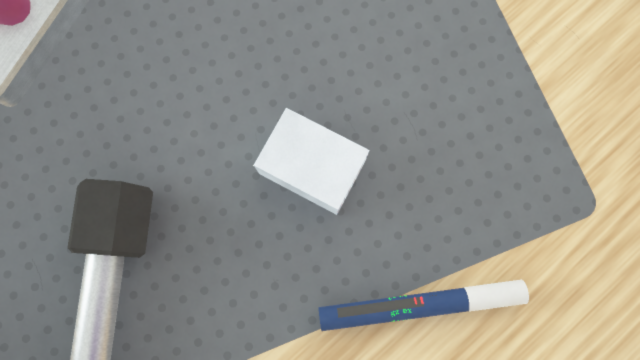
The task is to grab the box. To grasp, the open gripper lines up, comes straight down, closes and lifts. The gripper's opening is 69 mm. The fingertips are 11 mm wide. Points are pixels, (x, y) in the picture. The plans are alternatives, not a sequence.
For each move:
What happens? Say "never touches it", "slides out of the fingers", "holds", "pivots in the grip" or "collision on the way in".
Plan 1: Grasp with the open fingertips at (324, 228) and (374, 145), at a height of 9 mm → holds
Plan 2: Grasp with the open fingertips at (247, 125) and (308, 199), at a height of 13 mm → collision on the way in
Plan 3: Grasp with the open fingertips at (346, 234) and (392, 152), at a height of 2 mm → never touches it
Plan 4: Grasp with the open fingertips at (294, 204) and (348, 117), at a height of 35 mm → never touches it
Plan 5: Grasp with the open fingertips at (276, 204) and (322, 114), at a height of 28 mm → holds
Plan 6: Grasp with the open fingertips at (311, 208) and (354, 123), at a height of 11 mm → holds
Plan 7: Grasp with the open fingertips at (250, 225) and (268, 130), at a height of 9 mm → slides out of the fingers
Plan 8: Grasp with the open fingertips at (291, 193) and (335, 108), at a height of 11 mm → holds
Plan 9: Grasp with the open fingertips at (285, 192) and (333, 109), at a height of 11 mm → holds
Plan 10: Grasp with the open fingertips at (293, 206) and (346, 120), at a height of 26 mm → holds
